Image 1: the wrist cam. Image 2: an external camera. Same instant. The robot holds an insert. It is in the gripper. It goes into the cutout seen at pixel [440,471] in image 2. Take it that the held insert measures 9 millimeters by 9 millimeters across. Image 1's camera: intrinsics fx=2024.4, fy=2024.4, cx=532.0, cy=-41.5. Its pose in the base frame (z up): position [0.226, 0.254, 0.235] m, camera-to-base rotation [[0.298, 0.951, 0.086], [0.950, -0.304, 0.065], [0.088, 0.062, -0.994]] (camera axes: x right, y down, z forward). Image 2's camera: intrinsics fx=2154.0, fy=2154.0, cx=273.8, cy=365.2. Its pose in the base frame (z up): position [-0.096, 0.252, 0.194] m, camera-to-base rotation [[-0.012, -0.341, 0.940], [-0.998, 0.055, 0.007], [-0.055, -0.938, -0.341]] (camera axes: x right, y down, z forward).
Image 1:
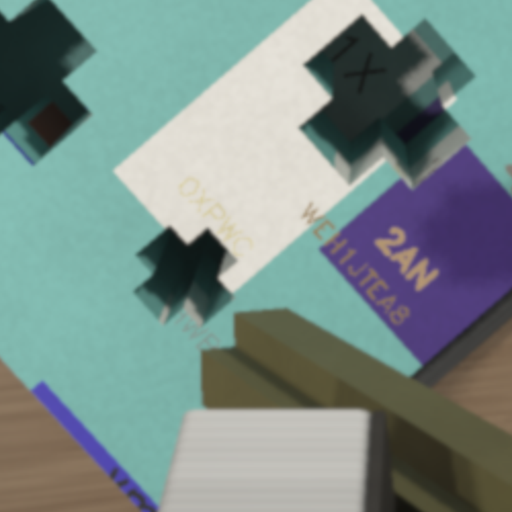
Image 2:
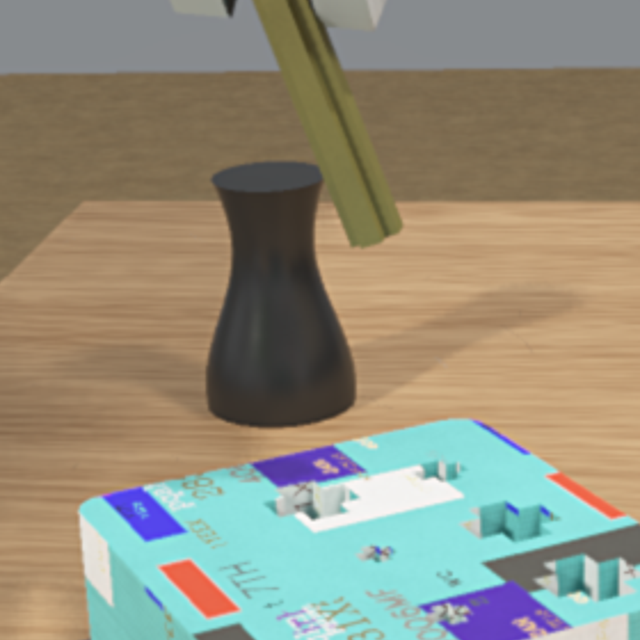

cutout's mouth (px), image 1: (185, 276)
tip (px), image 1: (261, 370)
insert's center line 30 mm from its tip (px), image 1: (399, 466)
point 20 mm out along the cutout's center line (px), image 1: (166, 327)
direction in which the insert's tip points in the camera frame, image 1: [-0.40, -0.01, 0.92]
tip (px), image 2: (377, 237)
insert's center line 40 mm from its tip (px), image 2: (292, 21)
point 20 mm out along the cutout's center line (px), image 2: (436, 366)
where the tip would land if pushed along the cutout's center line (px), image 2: (387, 473)
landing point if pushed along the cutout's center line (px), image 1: (282, 248)
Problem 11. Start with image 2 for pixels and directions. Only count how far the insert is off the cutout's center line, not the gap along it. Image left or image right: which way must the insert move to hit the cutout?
Image right
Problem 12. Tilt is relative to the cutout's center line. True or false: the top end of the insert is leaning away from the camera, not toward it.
True
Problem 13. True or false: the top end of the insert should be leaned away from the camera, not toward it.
False
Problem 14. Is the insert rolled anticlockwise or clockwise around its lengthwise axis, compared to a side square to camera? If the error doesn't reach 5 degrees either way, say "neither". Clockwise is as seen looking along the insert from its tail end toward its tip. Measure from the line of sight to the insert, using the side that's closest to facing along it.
clockwise
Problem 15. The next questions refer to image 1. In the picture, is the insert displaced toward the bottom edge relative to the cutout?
No
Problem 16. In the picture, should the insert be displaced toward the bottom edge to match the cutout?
Yes
